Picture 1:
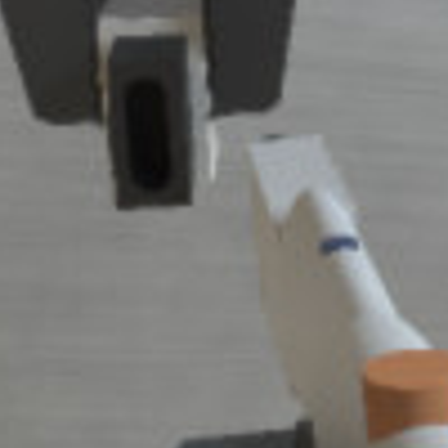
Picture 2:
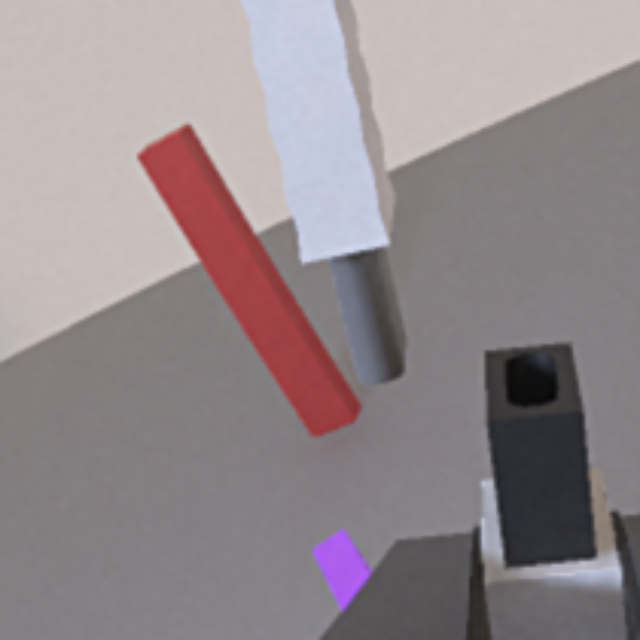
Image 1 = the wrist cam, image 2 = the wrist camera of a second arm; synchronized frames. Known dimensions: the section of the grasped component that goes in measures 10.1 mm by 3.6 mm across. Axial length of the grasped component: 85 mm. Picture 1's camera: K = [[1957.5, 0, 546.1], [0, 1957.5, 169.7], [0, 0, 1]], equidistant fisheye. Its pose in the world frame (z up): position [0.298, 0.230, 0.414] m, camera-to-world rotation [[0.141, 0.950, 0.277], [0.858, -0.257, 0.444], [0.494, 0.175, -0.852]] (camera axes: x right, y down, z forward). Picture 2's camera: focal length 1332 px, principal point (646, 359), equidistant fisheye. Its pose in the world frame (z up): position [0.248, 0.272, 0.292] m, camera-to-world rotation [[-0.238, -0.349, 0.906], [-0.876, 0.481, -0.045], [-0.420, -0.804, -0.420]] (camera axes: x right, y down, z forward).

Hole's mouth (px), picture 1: (148, 135)
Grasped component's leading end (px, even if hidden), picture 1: (277, 188)
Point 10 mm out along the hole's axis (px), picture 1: (140, 164)
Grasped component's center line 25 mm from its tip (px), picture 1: (312, 277)
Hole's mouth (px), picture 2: (531, 378)
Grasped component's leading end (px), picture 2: (383, 360)
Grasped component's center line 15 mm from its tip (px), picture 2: (338, 171)
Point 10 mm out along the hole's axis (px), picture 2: (517, 246)
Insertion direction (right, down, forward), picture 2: [0.06, 0.93, 0.37]
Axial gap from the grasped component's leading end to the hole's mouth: 1 mm
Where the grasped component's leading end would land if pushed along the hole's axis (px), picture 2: (384, 367)
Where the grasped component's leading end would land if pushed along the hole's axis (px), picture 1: (277, 186)
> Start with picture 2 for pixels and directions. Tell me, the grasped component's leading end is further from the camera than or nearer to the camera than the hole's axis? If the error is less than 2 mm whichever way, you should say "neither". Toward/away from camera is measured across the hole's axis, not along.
Further
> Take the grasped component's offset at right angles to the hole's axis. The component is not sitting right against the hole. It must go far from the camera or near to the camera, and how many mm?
Near to the camera, by 6 mm.
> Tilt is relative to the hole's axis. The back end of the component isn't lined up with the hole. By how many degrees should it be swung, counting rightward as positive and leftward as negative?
+6°
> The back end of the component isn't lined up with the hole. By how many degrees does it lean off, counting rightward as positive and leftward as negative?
-6°
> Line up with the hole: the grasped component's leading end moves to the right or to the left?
Right
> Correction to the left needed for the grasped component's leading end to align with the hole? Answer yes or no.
No
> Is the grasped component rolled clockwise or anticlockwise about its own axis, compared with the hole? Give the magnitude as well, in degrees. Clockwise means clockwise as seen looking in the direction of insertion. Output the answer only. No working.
2° anticlockwise
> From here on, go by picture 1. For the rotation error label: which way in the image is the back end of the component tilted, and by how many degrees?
Right, 6°
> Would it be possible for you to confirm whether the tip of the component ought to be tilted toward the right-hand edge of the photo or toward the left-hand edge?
It ought to be tilted toward the right-hand edge.
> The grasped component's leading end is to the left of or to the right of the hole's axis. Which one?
Right
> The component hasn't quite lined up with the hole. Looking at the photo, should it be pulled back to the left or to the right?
It should be pulled back to the left.
